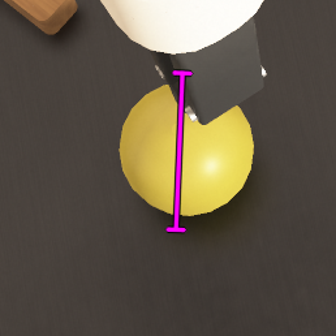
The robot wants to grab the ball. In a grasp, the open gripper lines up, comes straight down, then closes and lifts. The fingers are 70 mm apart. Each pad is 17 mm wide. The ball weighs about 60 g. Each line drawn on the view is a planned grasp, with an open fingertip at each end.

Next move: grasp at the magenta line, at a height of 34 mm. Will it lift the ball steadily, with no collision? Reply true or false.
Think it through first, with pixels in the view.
Open fingertips: [176, 229] and [182, 73]
Way in: clear.
The fingers overlap it by 24 mm from their tips.
Width at the pads: 56 mm
Once gripped, the pads press on it about 10° from head-on.
Weight: about 60 g
Center of mass: [187, 148], 3 mm horizontally from the middle of where it's gripped
The pads can hold that.
Answer: true
